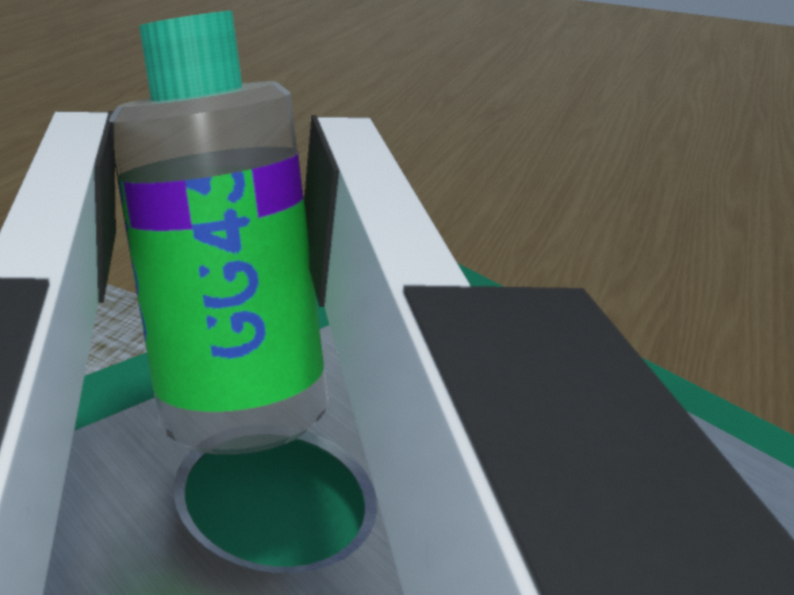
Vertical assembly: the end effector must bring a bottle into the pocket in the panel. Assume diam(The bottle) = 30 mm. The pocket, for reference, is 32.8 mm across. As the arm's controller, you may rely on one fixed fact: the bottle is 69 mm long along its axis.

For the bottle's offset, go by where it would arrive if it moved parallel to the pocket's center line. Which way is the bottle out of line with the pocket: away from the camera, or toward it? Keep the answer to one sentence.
It is out of line away from the camera.
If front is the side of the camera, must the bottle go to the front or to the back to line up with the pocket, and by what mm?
To the front, 2 mm.
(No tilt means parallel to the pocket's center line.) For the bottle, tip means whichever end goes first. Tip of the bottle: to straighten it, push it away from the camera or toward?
Away
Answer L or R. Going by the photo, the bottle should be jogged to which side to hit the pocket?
R
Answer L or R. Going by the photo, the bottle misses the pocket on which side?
L
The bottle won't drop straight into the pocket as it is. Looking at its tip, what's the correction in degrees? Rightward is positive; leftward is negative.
-11.5°
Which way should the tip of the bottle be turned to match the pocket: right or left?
Left
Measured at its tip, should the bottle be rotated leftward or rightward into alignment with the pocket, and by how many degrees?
Leftward, 11.5°
